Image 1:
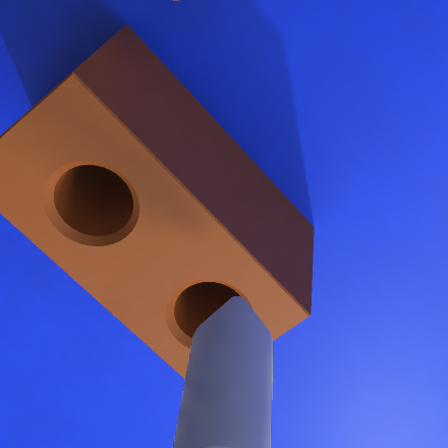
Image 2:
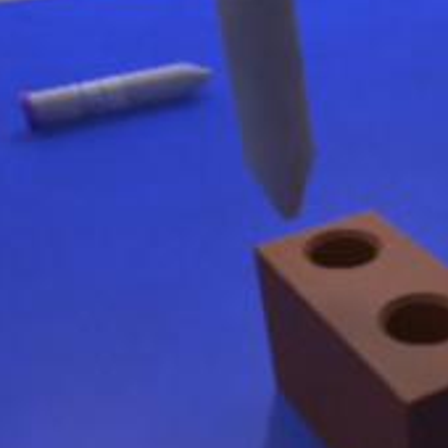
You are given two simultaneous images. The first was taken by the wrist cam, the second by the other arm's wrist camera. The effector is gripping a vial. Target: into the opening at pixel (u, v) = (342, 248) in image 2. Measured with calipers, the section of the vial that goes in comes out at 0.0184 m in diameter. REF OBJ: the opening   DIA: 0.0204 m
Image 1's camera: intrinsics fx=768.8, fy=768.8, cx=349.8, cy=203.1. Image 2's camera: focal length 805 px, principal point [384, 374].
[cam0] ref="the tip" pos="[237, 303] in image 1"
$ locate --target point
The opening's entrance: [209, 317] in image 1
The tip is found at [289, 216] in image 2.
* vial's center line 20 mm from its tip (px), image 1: [232, 355]
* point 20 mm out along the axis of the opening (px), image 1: [198, 361]
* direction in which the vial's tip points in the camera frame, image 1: [-0.07, -0.46, 0.89]
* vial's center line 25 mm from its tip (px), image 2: [274, 125]
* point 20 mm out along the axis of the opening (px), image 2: [337, 186]
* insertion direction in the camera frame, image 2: [0.04, 0.78, 0.62]
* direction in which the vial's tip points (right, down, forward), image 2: [0.08, 0.81, 0.58]
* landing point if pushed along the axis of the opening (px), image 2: [297, 274]
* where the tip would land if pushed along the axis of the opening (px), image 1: [244, 267]
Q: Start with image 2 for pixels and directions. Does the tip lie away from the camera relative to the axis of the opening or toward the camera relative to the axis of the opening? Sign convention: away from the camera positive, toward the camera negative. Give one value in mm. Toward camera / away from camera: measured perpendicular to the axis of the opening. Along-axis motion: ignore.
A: -12.6
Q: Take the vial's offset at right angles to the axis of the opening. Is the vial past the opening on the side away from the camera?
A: No
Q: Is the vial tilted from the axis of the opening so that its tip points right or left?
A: right
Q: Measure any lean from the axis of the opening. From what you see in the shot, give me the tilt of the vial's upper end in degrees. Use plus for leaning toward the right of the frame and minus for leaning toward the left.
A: -2°
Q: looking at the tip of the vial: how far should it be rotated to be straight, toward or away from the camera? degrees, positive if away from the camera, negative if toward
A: +3°
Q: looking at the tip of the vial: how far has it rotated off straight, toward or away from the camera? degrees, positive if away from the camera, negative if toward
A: -3°
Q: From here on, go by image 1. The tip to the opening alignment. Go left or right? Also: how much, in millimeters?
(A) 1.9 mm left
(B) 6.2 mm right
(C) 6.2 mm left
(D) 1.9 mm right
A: C
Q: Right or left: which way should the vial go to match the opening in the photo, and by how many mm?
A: Left, 6.2 mm
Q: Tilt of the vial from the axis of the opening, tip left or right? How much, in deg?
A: left, 3 deg
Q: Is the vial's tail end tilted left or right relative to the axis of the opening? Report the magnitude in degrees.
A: right, 3 deg
